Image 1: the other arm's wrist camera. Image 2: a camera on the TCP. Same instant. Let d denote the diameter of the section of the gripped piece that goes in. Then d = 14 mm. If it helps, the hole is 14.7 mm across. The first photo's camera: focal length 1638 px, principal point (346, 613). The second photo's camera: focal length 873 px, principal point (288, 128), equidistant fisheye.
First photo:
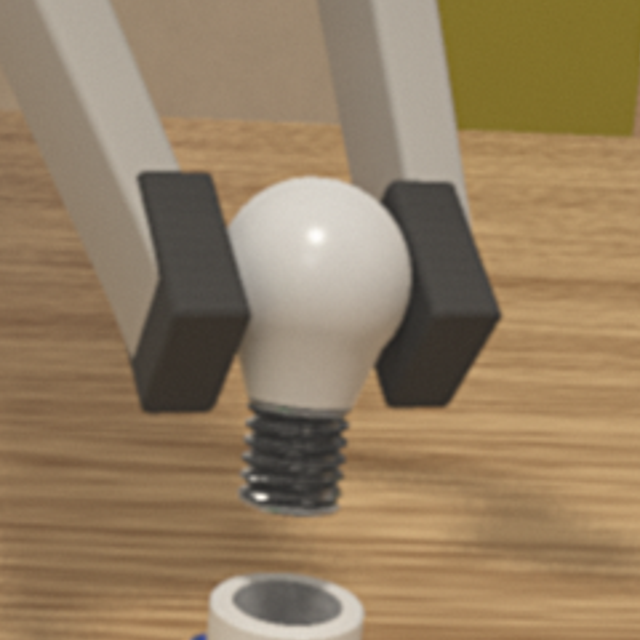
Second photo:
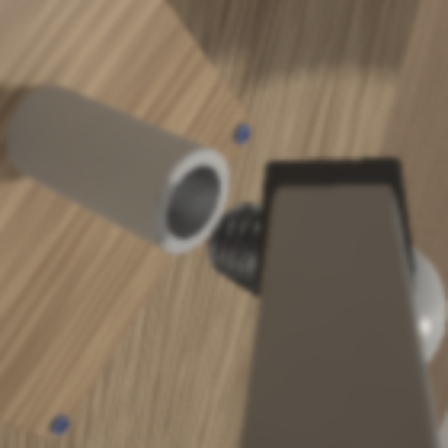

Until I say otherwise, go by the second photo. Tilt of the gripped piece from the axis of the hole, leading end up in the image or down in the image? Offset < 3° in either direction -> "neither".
Up
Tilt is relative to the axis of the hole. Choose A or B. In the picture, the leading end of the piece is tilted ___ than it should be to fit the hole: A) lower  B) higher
B
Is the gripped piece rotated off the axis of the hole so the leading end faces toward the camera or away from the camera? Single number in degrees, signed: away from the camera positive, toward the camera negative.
8
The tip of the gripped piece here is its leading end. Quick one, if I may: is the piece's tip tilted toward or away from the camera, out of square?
Away
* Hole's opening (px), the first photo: (287, 602)
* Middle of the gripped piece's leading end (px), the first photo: (288, 506)
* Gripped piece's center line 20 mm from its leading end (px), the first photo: (305, 353)
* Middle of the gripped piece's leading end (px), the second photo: (235, 237)
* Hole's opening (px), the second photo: (194, 202)
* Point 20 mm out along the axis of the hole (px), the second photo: (282, 243)
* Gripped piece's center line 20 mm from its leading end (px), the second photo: (320, 286)
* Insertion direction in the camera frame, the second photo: [-0.80, -0.30, 0.52]
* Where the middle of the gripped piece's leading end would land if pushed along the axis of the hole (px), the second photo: (182, 211)
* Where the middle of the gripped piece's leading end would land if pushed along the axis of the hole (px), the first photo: (280, 592)
